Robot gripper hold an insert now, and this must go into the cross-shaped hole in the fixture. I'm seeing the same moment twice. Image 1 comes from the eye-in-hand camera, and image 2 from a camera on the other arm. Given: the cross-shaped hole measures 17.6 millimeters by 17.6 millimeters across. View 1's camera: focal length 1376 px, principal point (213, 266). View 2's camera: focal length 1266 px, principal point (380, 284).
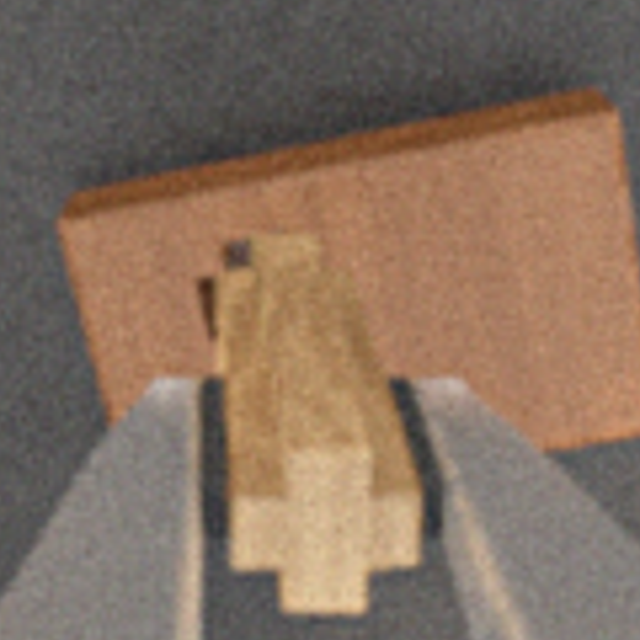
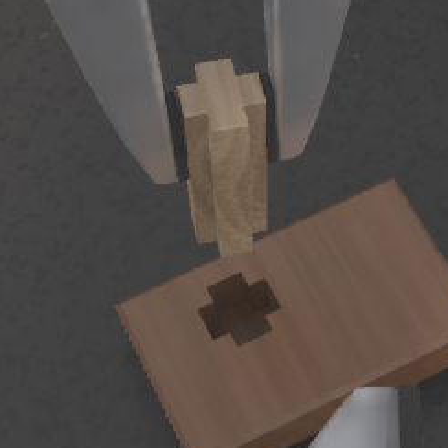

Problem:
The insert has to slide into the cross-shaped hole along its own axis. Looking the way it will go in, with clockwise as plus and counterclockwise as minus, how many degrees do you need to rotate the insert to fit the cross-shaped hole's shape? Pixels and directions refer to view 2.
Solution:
-13°

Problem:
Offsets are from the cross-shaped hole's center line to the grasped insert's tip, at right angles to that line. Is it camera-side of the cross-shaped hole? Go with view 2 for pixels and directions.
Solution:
No.

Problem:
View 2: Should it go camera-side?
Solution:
Yes.

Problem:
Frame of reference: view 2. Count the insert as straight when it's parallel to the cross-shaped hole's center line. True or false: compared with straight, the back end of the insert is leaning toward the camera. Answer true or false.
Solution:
true

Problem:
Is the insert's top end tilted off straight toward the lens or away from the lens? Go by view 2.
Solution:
Toward the lens, 3 degrees.

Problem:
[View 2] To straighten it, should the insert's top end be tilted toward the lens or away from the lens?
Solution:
Away from the lens, 3 degrees.

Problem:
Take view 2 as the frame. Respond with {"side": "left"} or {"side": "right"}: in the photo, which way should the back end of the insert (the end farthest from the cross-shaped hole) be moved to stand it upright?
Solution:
{"side": "left"}

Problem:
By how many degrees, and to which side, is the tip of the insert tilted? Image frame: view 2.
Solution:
5° to the left

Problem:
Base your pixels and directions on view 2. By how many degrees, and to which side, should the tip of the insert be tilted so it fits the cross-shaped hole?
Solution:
5° to the right

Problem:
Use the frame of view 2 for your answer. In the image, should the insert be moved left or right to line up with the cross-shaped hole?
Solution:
Left

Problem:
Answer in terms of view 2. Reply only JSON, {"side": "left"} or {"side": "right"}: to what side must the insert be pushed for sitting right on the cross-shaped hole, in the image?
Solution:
{"side": "left"}

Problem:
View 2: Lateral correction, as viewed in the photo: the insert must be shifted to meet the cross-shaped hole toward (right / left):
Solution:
Left
